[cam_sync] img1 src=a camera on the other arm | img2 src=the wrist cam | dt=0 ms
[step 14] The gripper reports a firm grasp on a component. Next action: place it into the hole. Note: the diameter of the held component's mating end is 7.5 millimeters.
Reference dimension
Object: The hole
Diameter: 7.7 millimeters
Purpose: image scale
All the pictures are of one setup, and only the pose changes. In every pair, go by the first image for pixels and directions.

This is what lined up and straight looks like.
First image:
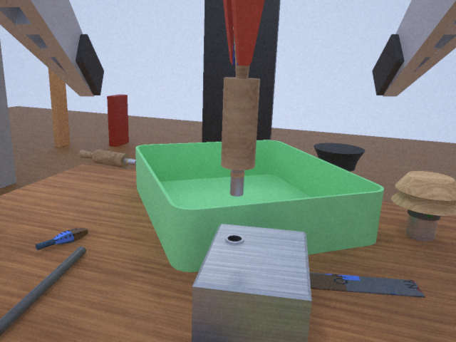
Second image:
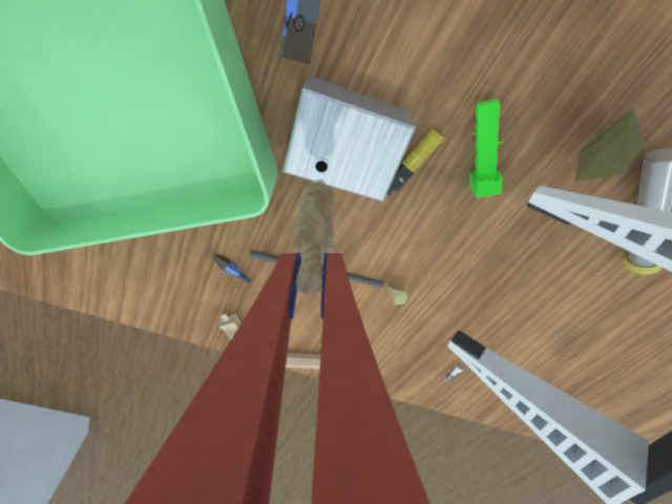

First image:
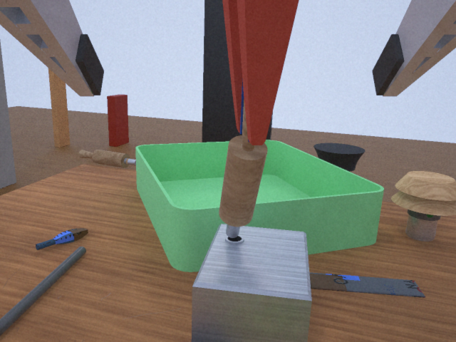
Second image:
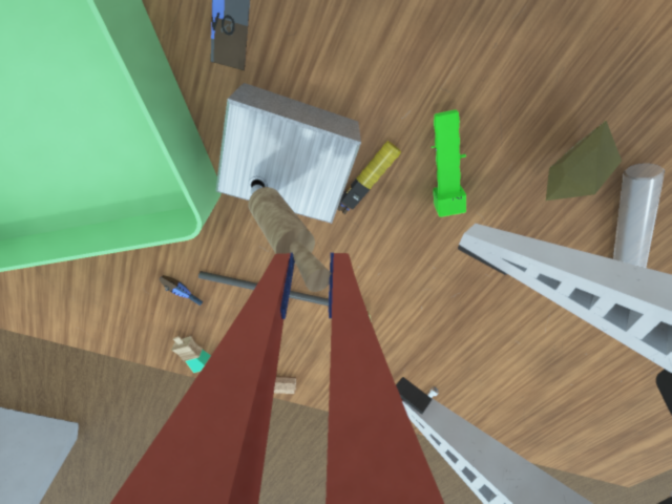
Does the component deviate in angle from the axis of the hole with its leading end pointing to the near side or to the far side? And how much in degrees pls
Far side, 26°
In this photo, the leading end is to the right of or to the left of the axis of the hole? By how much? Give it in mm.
Left, 1 mm
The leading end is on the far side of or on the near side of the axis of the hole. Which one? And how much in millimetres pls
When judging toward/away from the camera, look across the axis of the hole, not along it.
0 mm
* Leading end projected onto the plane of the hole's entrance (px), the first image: (232, 238)
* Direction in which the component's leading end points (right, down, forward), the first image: [-0.11, 0.74, 0.67]

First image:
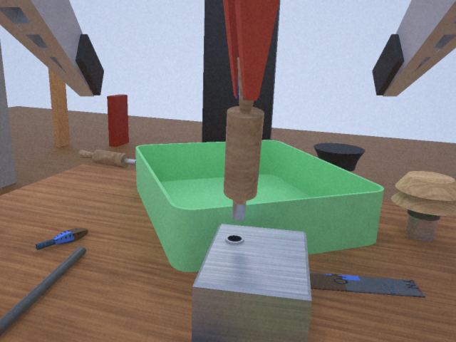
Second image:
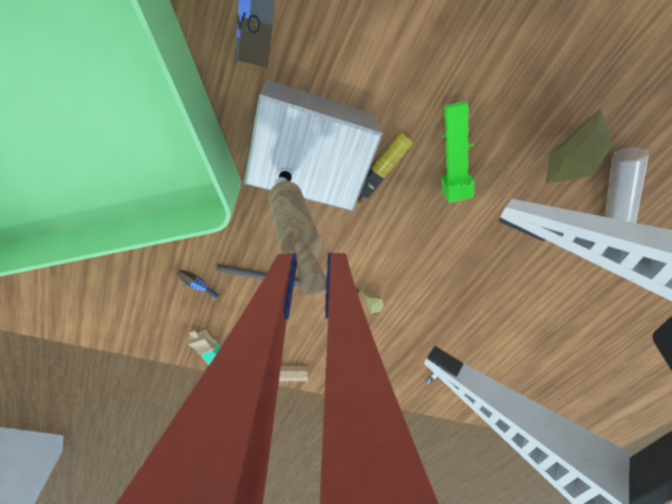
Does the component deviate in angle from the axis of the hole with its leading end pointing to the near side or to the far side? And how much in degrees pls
Far side, 12°
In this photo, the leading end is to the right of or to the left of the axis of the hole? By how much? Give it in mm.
Right, 2 mm
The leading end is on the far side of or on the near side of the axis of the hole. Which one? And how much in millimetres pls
Far side, 2 mm
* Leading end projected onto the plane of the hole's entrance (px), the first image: (237, 237)
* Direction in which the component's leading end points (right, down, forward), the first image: [-0.04, 0.89, 0.46]

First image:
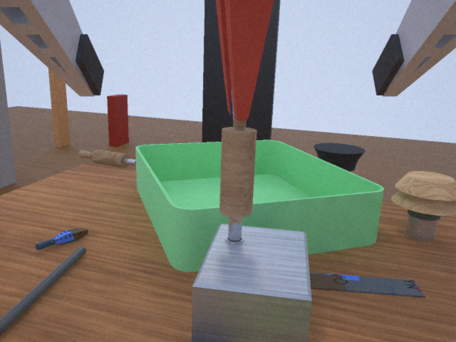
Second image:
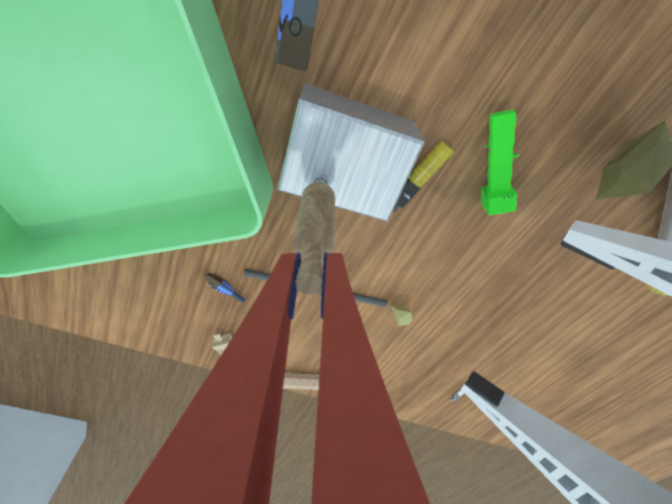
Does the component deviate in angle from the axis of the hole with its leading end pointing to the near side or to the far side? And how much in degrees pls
0°
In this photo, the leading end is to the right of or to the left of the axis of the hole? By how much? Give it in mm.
0 mm
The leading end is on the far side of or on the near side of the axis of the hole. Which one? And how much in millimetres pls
0 mm
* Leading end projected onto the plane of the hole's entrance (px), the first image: (234, 238)
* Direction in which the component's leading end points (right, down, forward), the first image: [-0.04, 0.96, 0.27]

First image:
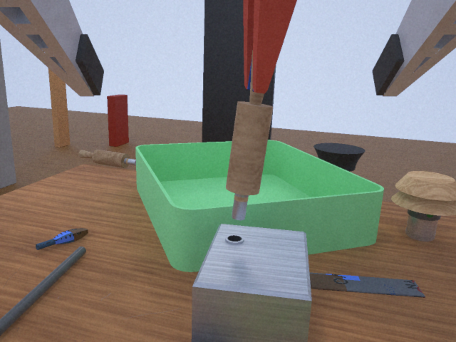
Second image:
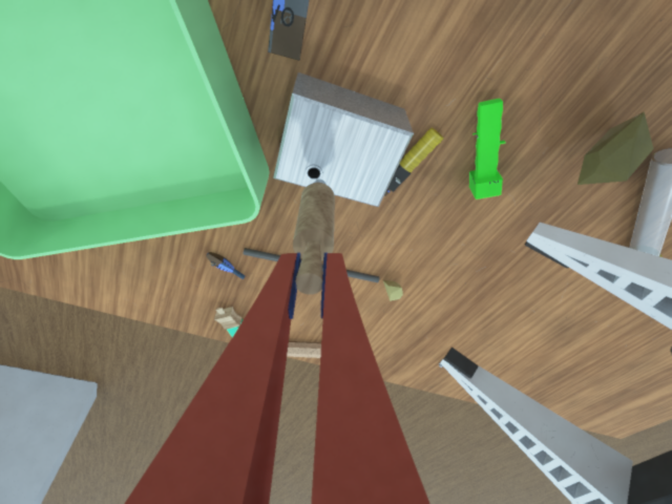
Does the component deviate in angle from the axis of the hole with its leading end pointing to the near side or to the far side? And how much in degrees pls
Near side, 1°
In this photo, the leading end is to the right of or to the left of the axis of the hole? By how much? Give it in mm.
Right, 1 mm
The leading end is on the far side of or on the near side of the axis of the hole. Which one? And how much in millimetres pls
Near side, 4 mm
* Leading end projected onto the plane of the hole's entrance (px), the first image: (237, 241)
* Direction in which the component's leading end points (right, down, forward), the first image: [-0.13, 0.96, 0.25]
